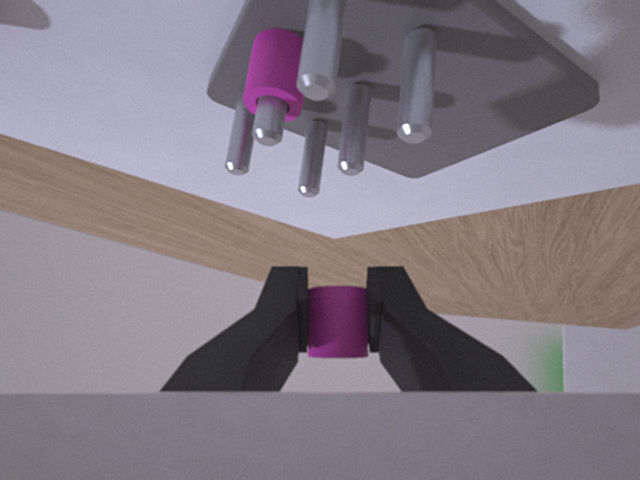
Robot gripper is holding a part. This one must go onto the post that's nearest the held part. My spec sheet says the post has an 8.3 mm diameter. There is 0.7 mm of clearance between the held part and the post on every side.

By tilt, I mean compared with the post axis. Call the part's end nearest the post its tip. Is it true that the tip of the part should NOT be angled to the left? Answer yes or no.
yes
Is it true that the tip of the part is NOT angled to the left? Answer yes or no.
no
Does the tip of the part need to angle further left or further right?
Further right
